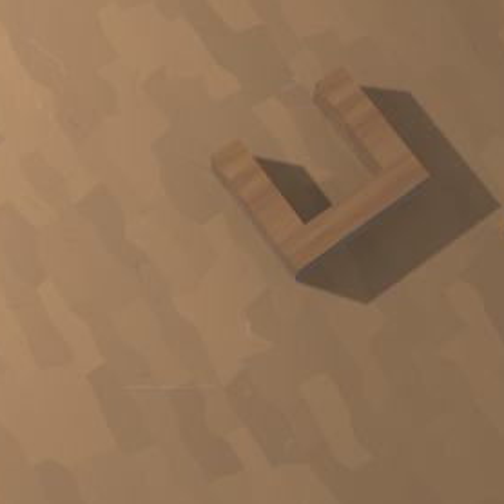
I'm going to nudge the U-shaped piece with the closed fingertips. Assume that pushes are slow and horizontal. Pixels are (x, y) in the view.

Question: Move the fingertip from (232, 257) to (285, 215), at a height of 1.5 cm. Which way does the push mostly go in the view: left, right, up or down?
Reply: right

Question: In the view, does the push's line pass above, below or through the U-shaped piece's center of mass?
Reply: Through it

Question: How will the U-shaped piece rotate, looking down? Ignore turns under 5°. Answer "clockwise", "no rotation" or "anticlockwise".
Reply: no rotation
